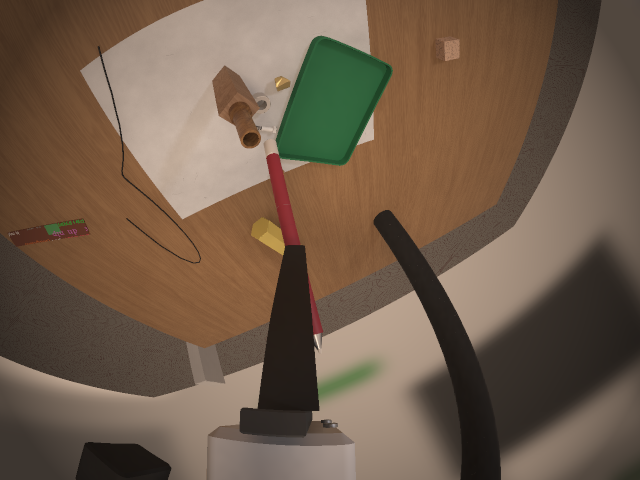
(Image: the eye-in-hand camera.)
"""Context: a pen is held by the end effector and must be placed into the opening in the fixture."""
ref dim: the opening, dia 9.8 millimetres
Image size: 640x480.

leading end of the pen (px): (269, 142)
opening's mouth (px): (250, 139)
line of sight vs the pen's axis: 49°
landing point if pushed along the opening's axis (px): (269, 141)
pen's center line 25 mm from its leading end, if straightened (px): (280, 163)

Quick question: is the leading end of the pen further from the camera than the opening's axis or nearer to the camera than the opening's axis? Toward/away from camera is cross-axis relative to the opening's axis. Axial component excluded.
further

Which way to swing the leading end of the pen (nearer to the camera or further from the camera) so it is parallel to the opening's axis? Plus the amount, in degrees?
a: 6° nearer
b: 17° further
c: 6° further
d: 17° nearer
b

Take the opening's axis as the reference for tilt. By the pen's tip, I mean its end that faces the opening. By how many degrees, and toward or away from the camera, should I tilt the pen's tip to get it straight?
17 degrees, away from the camera.

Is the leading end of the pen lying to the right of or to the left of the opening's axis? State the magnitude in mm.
9.5 mm right

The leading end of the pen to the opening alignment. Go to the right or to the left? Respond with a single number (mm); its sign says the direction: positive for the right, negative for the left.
-9.5

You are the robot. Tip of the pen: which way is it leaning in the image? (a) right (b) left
a

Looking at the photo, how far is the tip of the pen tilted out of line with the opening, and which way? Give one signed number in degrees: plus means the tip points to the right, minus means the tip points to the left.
11°
